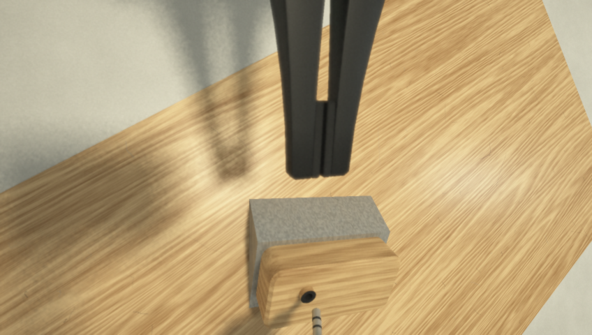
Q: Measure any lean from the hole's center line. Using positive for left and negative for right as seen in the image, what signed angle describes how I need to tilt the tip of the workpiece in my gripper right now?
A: 19.3°
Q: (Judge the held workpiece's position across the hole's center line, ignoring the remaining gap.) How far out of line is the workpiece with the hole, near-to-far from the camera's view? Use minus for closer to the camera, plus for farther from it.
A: -1.4 mm
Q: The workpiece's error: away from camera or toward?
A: Toward the camera.
